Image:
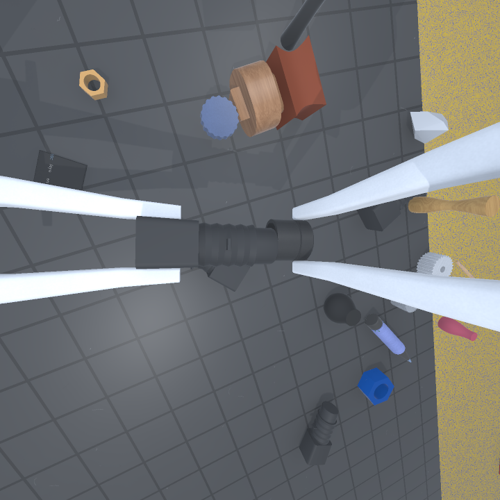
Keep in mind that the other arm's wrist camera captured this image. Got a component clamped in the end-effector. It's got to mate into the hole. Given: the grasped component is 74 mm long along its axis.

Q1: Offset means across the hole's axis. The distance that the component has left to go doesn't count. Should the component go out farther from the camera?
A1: Yes
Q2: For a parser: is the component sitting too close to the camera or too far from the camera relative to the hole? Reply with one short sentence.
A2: It is too close to the camera.
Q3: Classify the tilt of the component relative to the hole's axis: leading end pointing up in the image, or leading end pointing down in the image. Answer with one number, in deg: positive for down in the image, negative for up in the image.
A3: +1
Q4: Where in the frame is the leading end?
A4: (271, 246)
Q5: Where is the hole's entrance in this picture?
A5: (270, 240)
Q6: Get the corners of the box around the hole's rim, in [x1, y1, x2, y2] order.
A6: [264, 222, 276, 257]
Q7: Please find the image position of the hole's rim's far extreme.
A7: (264, 240)
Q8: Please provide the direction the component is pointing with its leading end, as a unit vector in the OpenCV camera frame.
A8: [0.97, 0.02, 0.26]
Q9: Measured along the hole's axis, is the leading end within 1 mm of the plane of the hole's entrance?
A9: yes
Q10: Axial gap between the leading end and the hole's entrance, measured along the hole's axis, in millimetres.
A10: 0.3 mm
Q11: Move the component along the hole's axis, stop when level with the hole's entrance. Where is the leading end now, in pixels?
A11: (272, 246)
